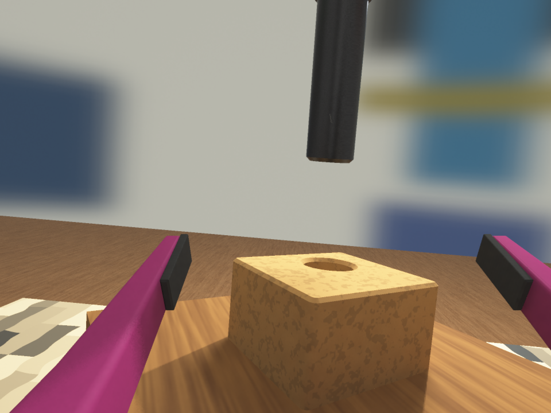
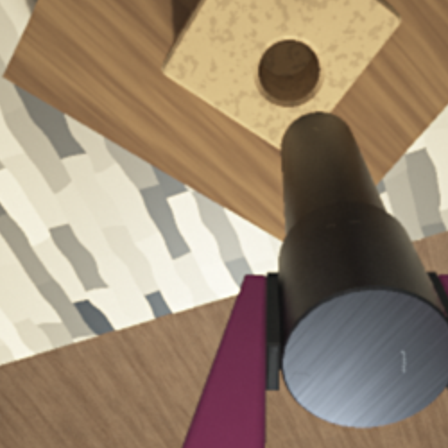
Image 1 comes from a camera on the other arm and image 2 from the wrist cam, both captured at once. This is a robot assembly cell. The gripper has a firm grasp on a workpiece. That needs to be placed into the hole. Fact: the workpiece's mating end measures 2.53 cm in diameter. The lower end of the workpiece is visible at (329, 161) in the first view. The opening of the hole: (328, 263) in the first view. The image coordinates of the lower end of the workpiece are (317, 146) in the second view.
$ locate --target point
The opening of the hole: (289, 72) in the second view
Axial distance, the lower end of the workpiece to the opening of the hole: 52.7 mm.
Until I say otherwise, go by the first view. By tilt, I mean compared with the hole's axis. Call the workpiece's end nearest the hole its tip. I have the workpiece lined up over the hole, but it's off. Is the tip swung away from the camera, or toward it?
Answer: Away from the camera.

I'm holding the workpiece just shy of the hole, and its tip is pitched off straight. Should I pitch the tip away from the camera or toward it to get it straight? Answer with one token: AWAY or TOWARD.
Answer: TOWARD

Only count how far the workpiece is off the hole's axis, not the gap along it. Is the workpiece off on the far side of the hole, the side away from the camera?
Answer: Yes

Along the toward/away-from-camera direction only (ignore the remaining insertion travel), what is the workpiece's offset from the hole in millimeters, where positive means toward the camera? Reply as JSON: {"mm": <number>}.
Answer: {"mm": -11}
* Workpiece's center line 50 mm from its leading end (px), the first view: (337, 63)
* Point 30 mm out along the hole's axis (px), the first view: (333, 205)
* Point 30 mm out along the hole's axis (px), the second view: (293, 96)
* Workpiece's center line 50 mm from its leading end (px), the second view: (331, 205)
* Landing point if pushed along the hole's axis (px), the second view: (306, 95)
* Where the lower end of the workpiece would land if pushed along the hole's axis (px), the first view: (320, 258)

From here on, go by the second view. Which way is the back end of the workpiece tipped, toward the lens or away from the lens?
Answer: Toward the lens

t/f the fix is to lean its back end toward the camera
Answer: false
